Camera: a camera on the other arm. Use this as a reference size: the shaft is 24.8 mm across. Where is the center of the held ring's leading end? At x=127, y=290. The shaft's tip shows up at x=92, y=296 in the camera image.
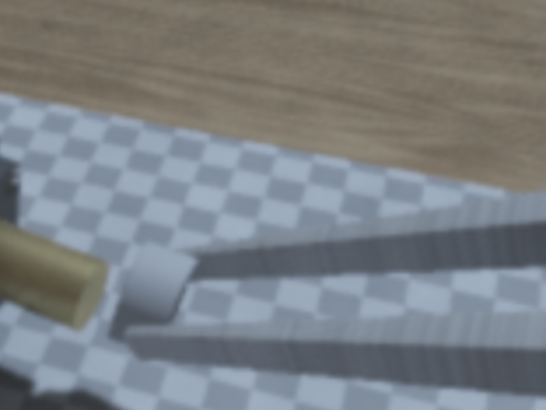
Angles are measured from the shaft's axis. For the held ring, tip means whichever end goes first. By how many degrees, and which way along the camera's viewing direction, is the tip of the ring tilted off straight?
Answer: 7.6° toward the camera
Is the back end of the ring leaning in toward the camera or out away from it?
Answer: away
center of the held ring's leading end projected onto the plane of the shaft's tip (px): x=94, y=277
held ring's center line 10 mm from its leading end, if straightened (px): x=157, y=302
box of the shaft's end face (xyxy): [74, 260, 109, 331]
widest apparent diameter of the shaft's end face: 77 px
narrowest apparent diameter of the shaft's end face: 20 px
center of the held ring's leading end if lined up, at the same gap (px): x=124, y=309
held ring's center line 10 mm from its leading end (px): x=158, y=301
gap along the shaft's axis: 11.2 mm
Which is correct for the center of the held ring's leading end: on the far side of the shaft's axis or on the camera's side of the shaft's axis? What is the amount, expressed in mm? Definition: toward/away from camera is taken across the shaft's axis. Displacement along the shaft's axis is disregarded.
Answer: Can't tell exactly from this view: probably between 16.0 mm to the camera's side and 2.0 mm to the far side. A closer look or another angle would help.
